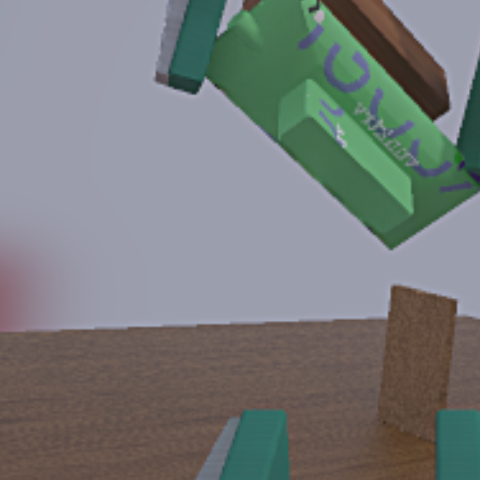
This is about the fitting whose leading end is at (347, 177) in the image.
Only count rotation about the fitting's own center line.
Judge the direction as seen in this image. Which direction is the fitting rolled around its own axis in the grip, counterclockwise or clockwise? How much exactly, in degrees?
clockwise, 30°
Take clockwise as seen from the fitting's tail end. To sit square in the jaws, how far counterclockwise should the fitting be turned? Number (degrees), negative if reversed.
-30
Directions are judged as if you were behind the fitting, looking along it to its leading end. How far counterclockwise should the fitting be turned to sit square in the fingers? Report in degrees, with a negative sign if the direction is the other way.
-30
